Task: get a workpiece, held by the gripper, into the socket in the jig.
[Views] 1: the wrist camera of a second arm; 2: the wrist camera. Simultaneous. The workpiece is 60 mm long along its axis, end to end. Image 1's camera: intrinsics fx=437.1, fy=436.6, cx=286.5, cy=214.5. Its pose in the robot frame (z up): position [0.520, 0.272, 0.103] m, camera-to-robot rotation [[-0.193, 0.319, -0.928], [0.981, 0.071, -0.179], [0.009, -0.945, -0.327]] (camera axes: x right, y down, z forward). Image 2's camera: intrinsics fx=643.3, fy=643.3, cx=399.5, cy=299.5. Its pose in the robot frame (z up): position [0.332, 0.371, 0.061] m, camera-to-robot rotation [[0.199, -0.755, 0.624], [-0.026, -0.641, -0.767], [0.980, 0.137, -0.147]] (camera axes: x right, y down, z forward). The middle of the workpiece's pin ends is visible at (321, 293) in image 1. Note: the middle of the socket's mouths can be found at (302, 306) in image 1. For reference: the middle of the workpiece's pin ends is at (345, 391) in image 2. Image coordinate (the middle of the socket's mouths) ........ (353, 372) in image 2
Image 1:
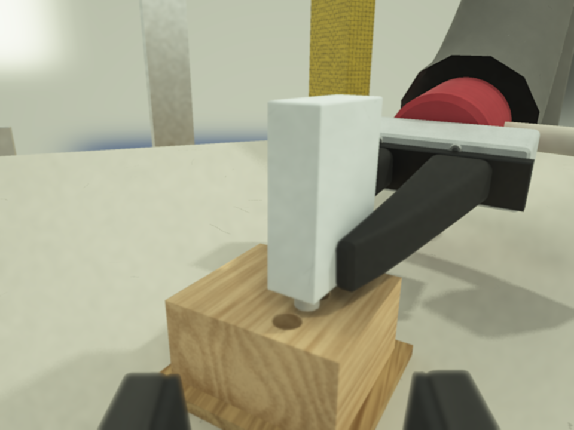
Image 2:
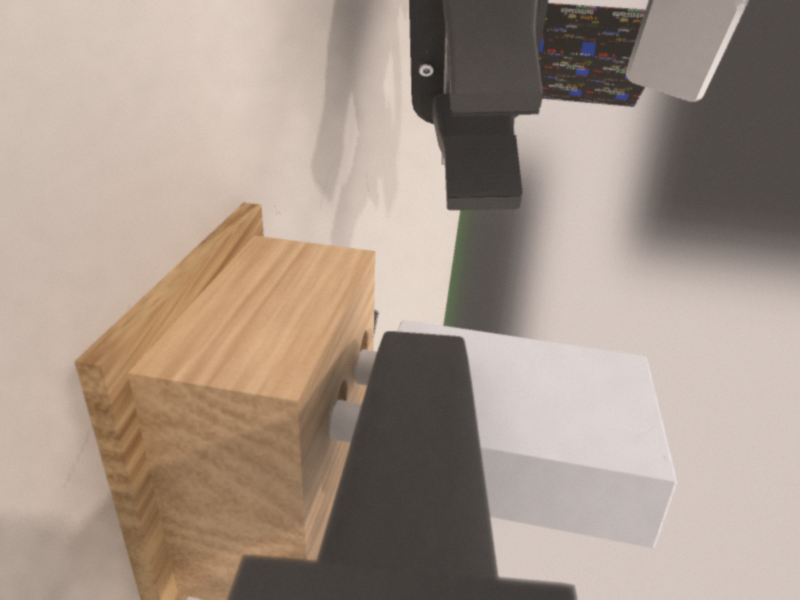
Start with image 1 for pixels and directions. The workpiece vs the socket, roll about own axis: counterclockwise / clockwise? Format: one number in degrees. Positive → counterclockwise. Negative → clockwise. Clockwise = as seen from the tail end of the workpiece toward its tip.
-3
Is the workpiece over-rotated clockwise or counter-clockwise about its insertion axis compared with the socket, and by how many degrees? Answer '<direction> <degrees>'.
clockwise 3
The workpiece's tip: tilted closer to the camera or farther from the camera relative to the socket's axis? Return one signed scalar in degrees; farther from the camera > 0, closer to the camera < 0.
0
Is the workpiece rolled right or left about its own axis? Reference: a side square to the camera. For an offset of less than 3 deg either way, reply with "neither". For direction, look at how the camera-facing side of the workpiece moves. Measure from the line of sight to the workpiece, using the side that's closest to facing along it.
Left
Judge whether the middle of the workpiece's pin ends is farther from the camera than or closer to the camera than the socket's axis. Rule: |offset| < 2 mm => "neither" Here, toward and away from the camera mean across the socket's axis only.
Farther
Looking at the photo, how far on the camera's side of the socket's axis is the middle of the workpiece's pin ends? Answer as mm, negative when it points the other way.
-7.0
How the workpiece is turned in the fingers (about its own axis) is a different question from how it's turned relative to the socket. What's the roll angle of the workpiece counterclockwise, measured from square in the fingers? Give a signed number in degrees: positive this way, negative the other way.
0
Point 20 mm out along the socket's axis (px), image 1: (304, 245)
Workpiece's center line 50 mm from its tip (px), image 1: (328, 134)
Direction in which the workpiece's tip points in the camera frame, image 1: [-0.01, 0.95, 0.32]
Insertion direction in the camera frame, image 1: [-0.01, 0.94, 0.33]
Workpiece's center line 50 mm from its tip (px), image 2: (597, 433)
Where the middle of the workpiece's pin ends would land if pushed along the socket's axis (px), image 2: (342, 390)
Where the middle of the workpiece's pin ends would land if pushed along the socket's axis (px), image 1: (321, 295)
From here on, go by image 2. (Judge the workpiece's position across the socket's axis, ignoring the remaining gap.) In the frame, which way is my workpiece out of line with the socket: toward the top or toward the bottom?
bottom
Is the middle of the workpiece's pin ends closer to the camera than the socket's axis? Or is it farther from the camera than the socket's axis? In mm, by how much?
Closer, 8.1 mm
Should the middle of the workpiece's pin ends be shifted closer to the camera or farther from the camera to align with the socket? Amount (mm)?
Farther, 8.1 mm
